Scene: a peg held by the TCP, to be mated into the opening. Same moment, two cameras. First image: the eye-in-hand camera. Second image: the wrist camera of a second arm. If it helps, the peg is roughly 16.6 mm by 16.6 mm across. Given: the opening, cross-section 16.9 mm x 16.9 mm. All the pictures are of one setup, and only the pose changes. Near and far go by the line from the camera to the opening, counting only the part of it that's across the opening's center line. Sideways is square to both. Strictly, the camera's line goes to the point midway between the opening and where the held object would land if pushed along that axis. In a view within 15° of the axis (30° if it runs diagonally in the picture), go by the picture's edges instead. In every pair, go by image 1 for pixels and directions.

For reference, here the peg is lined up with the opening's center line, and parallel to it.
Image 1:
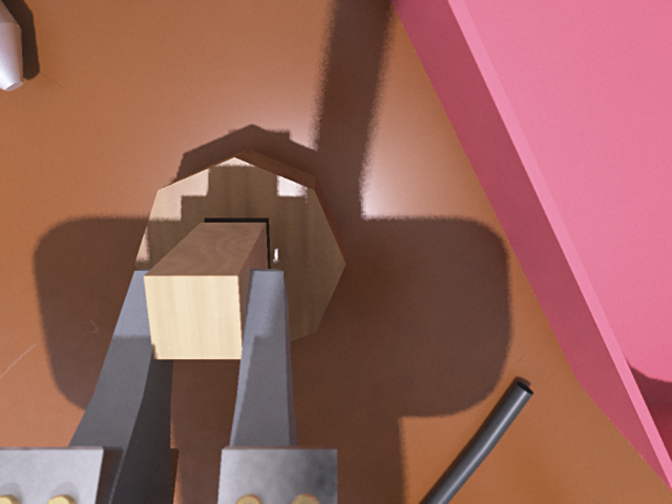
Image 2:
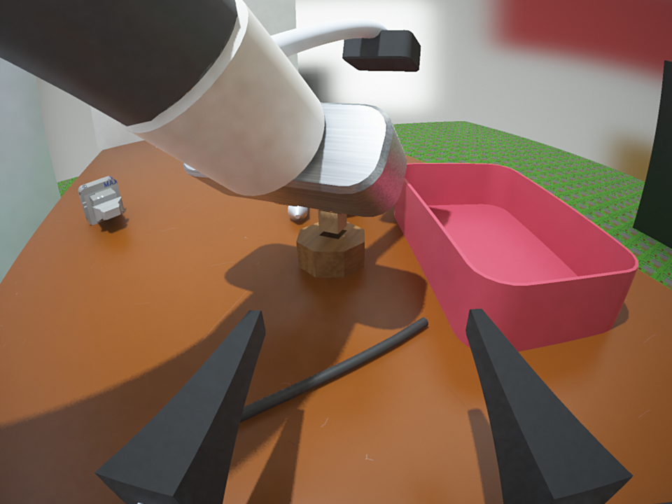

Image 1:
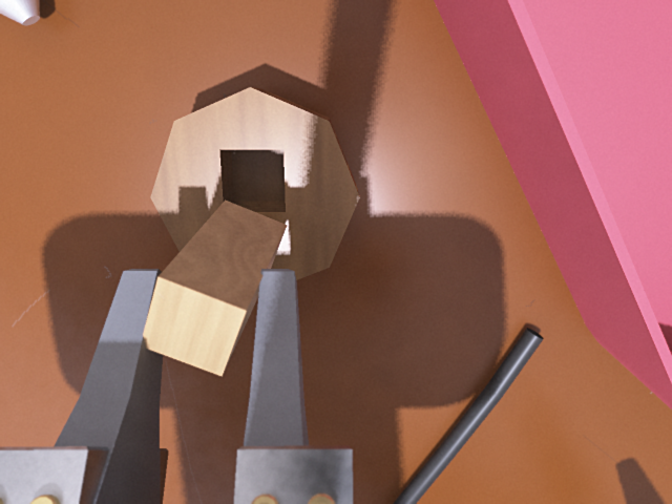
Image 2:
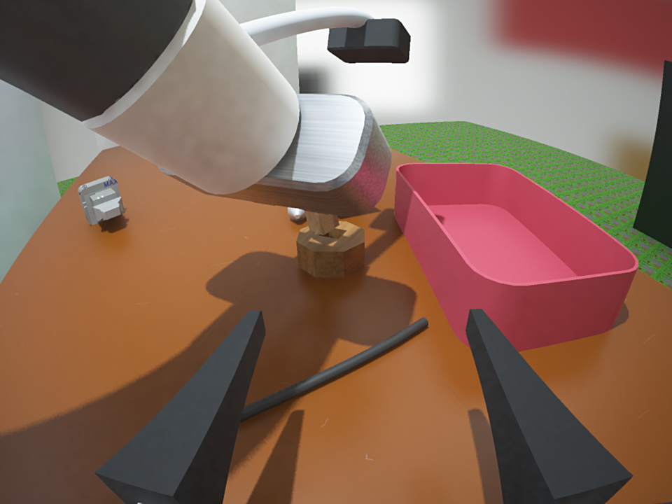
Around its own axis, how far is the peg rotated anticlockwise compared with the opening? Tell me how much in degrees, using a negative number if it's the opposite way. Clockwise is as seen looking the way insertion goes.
-22

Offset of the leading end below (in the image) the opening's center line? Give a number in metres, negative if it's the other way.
0.0134
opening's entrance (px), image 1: (253, 181)
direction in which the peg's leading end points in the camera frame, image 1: [0.10, -0.44, 0.89]
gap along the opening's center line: 0.0108 m

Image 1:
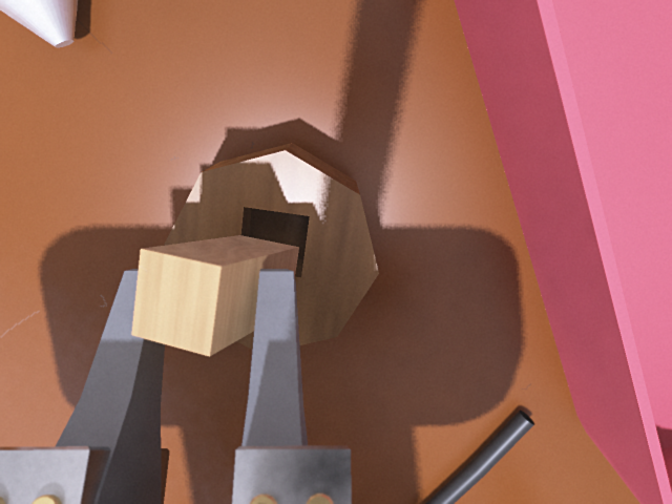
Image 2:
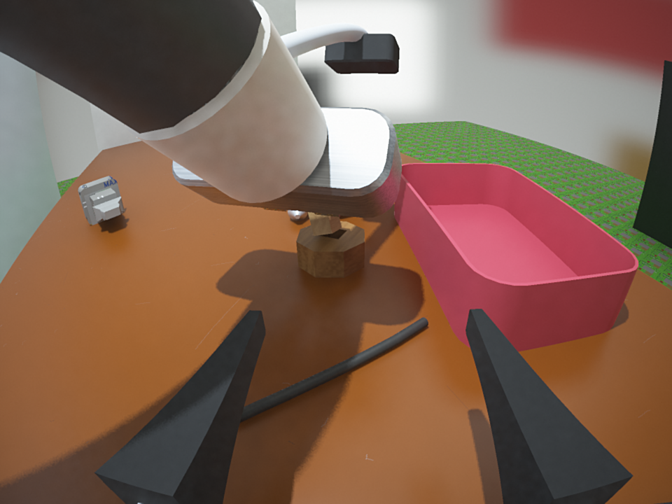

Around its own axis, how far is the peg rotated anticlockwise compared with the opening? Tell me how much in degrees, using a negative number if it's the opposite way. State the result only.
1

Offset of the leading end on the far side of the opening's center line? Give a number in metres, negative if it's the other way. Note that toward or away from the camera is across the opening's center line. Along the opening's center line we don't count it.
0.0070
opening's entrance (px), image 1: (273, 243)
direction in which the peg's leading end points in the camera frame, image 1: [0.27, -0.09, 0.96]
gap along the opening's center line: 0.0039 m

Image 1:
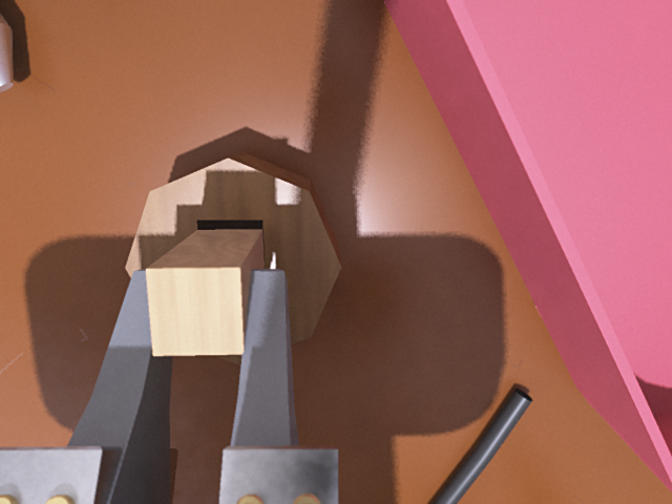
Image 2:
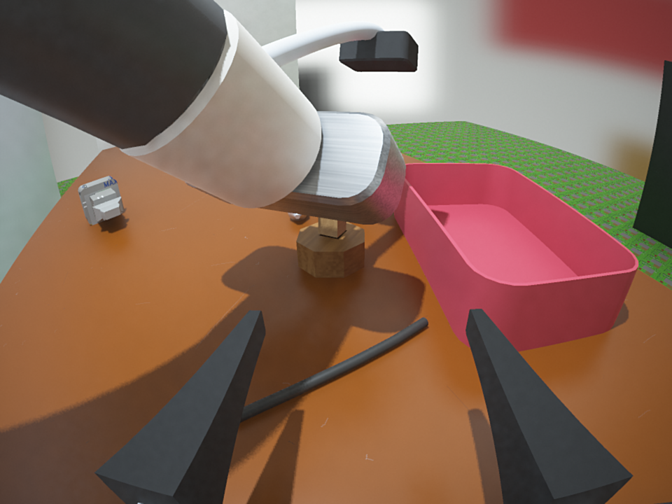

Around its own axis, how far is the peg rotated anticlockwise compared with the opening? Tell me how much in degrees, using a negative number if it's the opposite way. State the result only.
0

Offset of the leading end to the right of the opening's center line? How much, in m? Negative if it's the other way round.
0.0003

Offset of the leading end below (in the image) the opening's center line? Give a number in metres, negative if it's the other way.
0.0020
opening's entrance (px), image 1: (231, 251)
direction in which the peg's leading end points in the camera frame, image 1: [-0.04, -0.22, 0.98]
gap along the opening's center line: 0.0020 m
